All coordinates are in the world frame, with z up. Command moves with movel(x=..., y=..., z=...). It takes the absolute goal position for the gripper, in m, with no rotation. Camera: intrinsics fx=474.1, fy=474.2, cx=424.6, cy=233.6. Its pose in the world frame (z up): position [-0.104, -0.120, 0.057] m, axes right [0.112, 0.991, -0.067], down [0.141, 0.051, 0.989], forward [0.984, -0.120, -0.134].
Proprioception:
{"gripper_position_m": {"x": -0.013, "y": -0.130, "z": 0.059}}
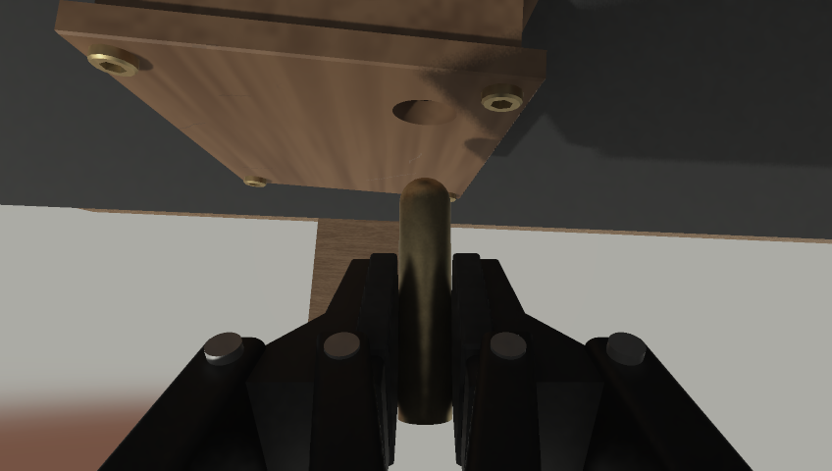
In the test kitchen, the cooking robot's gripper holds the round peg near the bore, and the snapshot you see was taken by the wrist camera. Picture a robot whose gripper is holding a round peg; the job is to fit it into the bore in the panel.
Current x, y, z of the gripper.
{"x": -0.013, "y": -0.130, "z": 0.059}
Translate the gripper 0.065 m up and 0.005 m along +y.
movel(x=-0.013, y=-0.125, z=0.124)
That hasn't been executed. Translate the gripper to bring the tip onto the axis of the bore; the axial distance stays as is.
movel(x=-0.016, y=-0.130, z=0.059)
